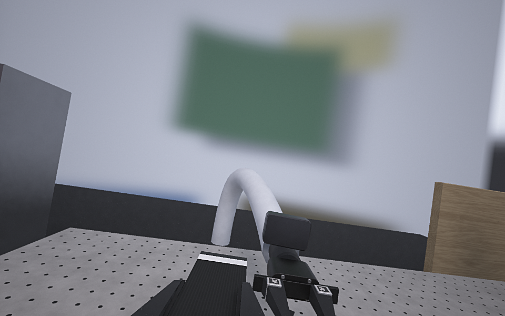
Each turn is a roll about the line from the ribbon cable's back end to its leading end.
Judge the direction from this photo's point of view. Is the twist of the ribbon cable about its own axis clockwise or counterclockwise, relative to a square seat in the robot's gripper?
clockwise

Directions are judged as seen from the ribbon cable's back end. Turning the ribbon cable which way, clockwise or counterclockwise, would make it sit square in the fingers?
counterclockwise

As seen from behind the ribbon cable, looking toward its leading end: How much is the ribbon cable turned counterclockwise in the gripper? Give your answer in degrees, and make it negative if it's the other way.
-6.8

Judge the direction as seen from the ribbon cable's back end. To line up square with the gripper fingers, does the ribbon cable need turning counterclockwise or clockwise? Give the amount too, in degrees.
counterclockwise, 6.8°
